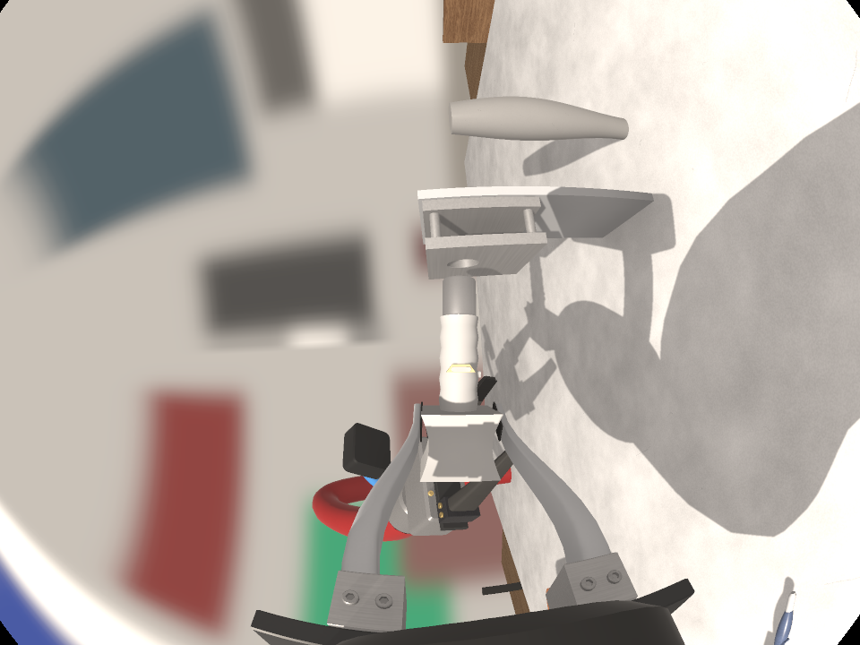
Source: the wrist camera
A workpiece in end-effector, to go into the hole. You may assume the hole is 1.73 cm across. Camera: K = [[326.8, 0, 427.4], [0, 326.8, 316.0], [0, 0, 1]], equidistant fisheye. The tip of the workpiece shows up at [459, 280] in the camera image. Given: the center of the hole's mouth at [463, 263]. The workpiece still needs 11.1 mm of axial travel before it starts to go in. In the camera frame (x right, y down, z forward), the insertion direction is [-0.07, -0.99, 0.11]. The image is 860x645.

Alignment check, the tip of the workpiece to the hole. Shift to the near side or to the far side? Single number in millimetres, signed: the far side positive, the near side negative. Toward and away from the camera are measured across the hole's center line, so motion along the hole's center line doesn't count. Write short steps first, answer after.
Leading end at [459, 280], hole at [463, 263]
Gap along the axis ≈ 11.1 mm
Pushed straight in, it lands at [457, 259]
Its miss has a component of 4.9 px to the near side
Scale that way ≈ 0.49 px/mm
Offset = 4.9 / 0.49 = 10.0 mm
Answer: 10.0
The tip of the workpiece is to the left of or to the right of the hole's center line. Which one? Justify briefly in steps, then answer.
Leading end at [459, 280], hole at [463, 263]
Gap along the axis ≈ 11.1 mm
Pushed straight in, it lands at [457, 259]
Its miss has a component of 5.4 px left
Scale that way ≈ 1.86 px/mm
Offset = 5.4 / 1.86 = 2.9 mm
Answer: Left
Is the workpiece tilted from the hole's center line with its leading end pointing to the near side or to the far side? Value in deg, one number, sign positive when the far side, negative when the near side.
4
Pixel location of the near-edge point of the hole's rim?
[462, 259]
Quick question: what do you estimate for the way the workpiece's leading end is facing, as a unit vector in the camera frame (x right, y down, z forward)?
[0.02, -0.99, 0.17]
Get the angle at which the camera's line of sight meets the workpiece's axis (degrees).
74
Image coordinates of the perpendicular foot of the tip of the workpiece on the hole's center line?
[464, 283]
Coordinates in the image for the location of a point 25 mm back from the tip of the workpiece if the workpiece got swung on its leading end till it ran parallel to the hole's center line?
[463, 328]
